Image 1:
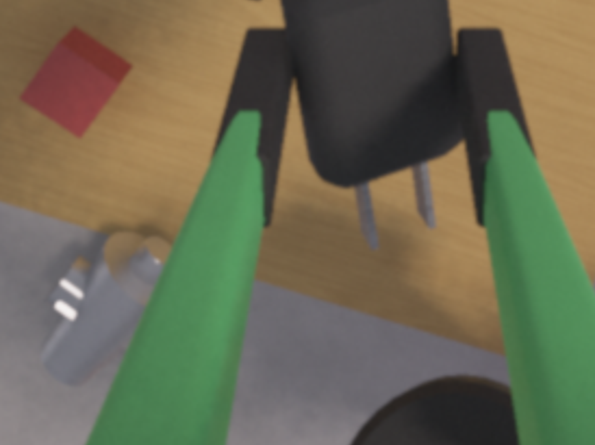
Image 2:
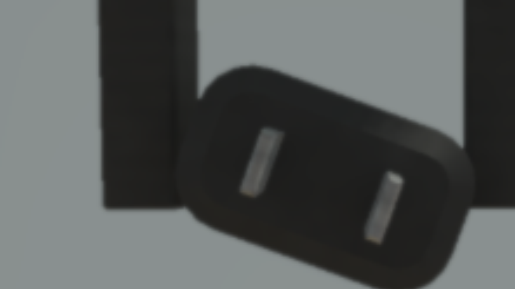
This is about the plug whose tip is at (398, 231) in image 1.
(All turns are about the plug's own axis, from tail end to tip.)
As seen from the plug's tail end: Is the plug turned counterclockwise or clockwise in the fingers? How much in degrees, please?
21 deg counterclockwise
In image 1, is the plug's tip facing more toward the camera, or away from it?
Away
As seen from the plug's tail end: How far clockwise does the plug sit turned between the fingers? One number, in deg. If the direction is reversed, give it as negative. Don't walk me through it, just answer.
-21
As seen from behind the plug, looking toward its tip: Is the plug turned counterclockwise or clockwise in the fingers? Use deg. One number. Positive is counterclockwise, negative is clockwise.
21
